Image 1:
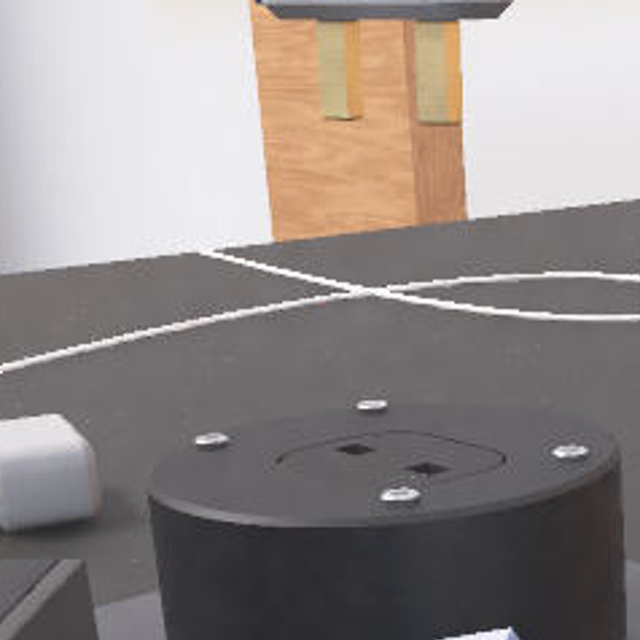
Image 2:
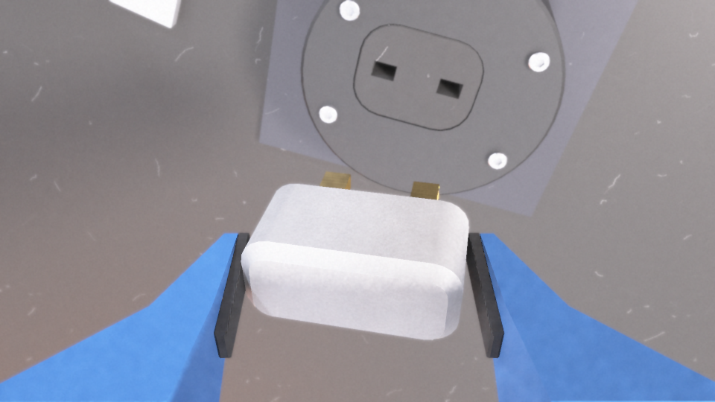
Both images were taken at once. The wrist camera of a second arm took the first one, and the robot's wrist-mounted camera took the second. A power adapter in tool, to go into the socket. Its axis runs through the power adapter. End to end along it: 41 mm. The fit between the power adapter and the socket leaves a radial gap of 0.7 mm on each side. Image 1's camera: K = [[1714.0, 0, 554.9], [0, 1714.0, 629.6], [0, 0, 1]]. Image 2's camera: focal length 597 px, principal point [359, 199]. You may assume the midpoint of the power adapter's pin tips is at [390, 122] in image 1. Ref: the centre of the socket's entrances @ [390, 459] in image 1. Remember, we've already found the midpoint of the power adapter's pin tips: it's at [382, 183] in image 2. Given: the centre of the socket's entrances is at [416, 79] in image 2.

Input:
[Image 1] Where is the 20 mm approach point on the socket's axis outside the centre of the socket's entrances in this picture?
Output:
[381, 347]
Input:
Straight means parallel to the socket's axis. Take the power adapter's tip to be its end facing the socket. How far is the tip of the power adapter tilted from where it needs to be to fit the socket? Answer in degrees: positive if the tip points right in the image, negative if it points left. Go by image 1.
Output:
-2°
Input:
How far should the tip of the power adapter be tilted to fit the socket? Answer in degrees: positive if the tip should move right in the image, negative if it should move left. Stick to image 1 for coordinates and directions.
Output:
+2°
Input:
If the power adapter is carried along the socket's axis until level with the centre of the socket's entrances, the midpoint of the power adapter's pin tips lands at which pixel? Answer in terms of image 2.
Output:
[405, 87]
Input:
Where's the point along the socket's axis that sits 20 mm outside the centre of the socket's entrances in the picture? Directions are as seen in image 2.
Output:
[411, 107]
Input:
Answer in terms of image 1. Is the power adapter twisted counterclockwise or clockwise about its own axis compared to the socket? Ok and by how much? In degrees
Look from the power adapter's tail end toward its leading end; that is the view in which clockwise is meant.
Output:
Counterclockwise, 12°
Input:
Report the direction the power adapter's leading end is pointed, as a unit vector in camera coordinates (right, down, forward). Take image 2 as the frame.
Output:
[0.20, -0.57, 0.80]
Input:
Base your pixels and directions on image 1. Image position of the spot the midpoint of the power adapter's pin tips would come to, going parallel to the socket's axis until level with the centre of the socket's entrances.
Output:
[416, 457]
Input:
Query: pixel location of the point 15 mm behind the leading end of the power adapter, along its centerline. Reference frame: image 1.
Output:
[386, 26]
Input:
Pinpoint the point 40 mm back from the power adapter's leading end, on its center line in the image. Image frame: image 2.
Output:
[347, 295]
